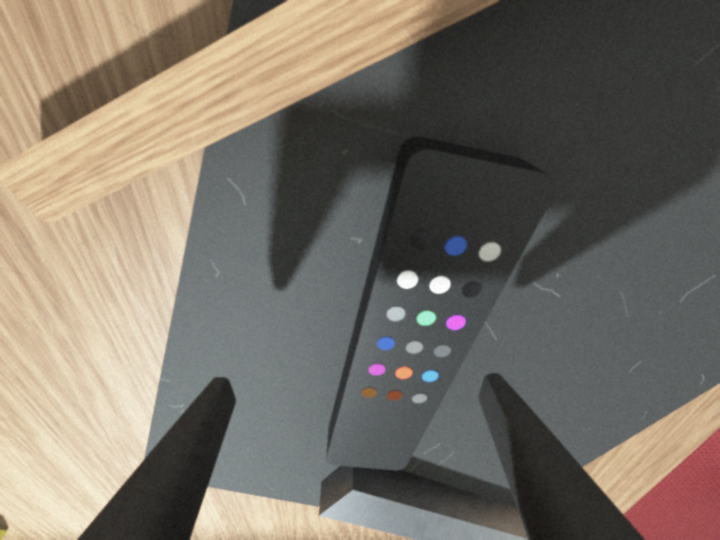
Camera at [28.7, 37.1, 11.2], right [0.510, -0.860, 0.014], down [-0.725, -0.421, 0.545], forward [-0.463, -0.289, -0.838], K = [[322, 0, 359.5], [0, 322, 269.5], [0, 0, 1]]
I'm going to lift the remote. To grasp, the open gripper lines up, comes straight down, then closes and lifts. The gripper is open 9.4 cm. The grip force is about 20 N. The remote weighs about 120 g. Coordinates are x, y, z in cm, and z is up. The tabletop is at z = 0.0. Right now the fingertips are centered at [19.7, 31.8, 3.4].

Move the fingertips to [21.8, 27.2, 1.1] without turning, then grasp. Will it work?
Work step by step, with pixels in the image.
Open fingertips: [363, 352] and [573, 349]
Their height above the table: 1.1 cm
Way in: a finger hits the remote at [364, 355].
Answer: No

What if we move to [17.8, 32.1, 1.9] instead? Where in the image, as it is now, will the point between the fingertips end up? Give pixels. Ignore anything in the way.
[329, 379]

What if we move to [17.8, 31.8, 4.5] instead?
[331, 441]

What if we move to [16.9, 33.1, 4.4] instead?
[289, 440]

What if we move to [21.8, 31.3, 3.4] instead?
[397, 360]
